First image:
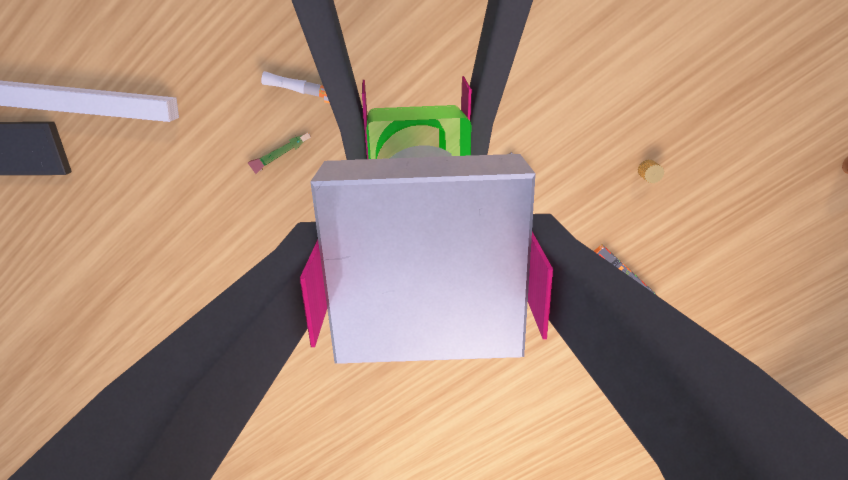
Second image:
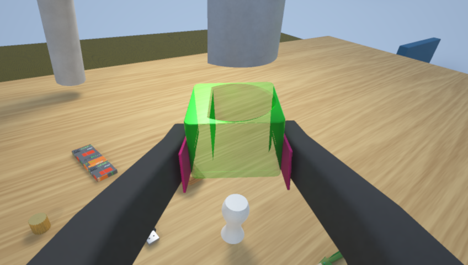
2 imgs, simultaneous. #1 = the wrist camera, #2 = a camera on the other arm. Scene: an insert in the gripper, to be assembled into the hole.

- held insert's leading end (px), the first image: [423, 194]
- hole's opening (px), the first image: [420, 170]
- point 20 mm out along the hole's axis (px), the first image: [424, 185]
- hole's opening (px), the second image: [233, 99]
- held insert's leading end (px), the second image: [234, 51]
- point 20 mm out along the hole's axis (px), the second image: [232, 61]
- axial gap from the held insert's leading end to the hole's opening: 23.9 mm
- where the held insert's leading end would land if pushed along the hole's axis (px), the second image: [235, 97]
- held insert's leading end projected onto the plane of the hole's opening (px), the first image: [418, 176]

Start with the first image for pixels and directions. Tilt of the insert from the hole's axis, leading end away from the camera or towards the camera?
away

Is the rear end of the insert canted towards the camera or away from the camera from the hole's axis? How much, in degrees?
towards, 2°

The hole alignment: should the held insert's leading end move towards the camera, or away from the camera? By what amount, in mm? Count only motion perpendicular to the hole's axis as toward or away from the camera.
towards, 2.3 mm

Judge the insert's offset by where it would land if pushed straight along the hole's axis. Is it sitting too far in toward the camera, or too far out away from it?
Too far out away from it

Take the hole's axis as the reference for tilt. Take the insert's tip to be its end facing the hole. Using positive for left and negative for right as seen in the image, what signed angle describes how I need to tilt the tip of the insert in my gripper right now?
4°
